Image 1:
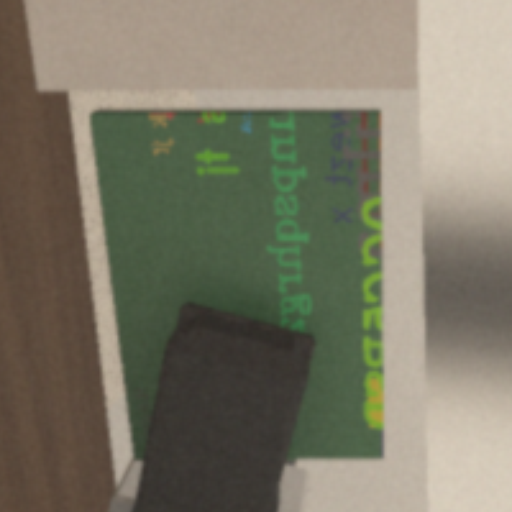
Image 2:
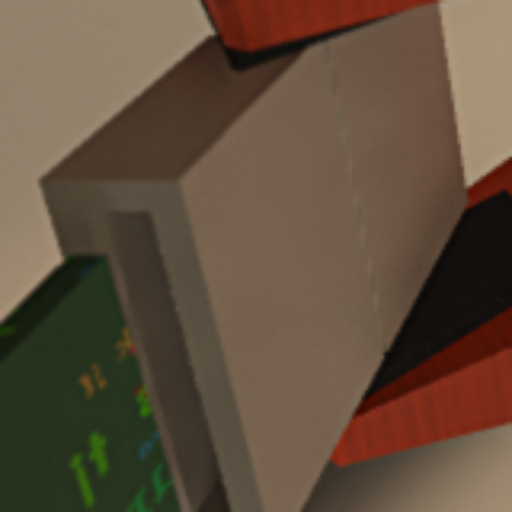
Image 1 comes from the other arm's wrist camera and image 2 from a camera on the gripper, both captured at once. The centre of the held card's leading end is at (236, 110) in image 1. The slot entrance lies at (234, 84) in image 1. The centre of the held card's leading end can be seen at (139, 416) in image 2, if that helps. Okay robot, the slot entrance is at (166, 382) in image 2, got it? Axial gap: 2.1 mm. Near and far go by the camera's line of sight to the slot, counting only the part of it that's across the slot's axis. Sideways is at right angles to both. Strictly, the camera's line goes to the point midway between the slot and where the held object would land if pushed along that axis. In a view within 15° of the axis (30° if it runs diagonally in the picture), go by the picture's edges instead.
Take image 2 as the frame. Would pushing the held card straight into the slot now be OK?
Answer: Yes. It's lined up and straight, so push it straight in.

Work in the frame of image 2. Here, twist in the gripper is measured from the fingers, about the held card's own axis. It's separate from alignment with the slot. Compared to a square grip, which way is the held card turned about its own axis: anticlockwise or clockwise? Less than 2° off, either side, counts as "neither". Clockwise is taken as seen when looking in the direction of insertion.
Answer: neither
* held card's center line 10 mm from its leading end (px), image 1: (244, 230)
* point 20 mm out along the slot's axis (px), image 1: (250, 317)
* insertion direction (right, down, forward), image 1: [0.00, -0.90, -0.44]
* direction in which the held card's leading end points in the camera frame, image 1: [0.00, -0.90, -0.44]
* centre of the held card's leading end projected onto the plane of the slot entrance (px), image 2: (166, 382)
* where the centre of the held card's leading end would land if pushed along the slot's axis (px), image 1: (234, 84)
